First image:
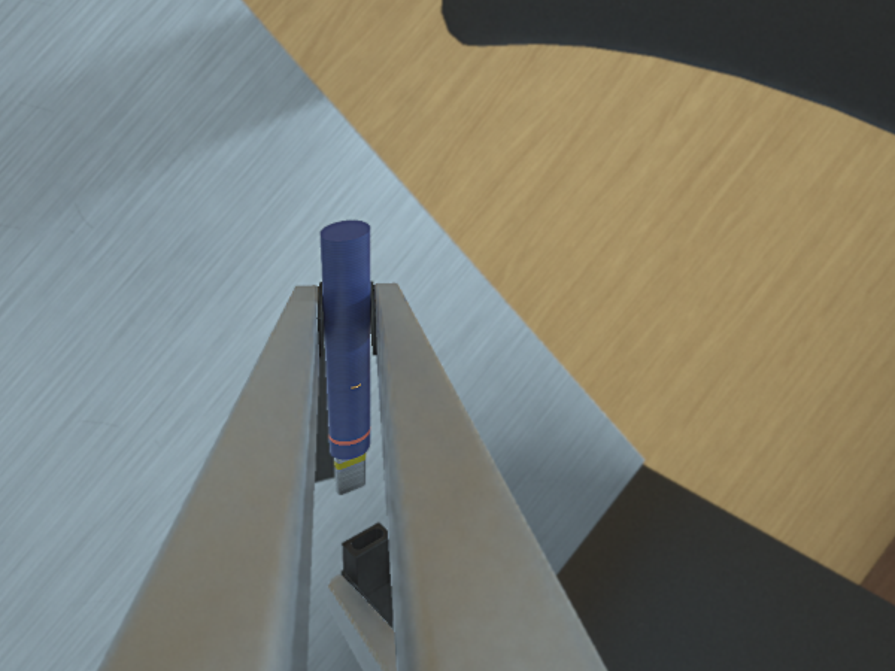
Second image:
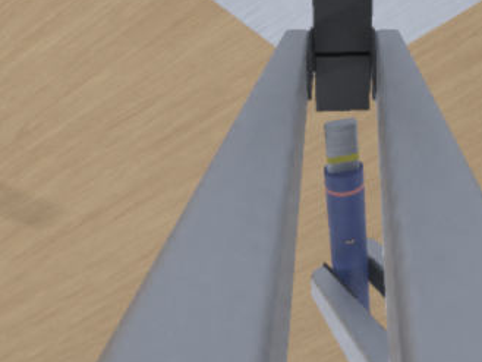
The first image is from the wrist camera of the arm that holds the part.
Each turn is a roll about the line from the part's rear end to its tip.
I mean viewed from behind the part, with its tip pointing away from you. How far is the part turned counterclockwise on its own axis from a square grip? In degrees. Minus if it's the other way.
26

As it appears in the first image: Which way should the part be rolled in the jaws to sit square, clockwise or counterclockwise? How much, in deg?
clockwise, 26°

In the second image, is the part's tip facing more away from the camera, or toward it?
toward

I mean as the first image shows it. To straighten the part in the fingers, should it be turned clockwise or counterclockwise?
clockwise
